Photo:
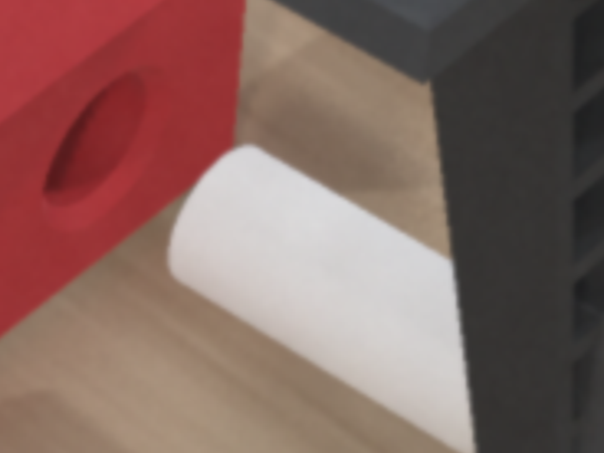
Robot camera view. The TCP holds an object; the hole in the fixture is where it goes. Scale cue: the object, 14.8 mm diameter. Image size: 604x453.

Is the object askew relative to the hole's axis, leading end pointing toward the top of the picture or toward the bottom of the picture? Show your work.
Leading end at (217, 214)
20 mm back along its center line: (383, 313)
If it were straight, that would be at (378, 323)
The difference has a component of 10.9 px toward the top of the picture
At about 10.63 px/mm, that's 10.9 / 10.63 = 1.0 mm
Its back end leans asin(1.0 / 20) = 3° that way, so its leading end points toward the bottom of the picture
Answer: down

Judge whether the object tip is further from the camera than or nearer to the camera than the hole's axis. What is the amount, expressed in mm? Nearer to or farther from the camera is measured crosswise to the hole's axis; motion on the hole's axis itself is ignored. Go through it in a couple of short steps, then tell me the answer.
Leading end at (217, 214), hole at (107, 149)
Gap along the axis ≈ 13.9 mm
Pushed straight in, it lands at (110, 141)
Its miss has a component of 1.6 px nearer to the camera
Scale that way ≈ 4.52 px/mm
Offset = 1.6 / 4.52 = 0.4 mm
Answer: 0.4 mm nearer
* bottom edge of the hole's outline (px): (63, 213)
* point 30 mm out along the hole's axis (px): (342, 309)
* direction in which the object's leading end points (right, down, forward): [-0.73, -0.46, 0.50]
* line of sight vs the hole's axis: 64°
